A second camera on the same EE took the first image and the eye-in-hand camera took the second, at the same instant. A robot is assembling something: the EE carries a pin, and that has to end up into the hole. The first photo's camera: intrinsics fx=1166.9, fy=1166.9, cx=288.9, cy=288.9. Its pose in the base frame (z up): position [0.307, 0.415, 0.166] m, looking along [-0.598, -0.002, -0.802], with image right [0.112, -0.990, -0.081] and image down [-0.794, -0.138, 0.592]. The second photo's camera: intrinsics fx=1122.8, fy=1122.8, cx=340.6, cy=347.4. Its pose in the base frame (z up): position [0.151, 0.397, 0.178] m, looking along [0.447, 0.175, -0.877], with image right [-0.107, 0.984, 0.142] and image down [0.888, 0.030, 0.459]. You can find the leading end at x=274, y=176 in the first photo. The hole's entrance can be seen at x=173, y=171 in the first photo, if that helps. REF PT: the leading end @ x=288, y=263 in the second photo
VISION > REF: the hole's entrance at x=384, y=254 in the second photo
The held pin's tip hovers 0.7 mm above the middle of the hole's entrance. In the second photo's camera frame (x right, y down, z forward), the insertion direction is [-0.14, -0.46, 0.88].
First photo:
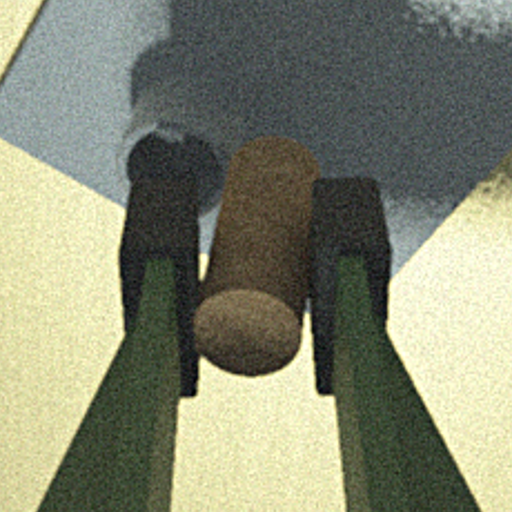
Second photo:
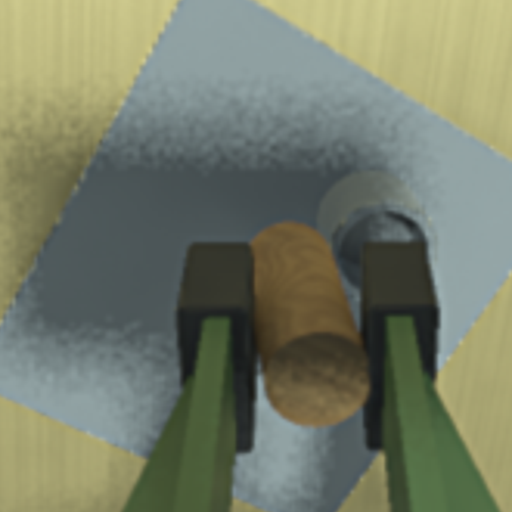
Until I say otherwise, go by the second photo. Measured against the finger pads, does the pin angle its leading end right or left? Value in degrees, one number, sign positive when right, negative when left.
-6
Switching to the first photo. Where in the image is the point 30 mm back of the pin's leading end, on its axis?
x=253, y=300
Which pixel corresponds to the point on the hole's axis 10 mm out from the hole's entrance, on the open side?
x=162, y=208
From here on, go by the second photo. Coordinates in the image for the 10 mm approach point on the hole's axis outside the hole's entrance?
x=395, y=280
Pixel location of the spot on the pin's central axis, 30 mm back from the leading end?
x=311, y=354
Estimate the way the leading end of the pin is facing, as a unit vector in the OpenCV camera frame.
[-0.14, -0.46, 0.88]
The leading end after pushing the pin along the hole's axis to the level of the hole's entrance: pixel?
x=287, y=261
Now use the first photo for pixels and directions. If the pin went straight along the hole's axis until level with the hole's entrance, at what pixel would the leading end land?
x=275, y=174
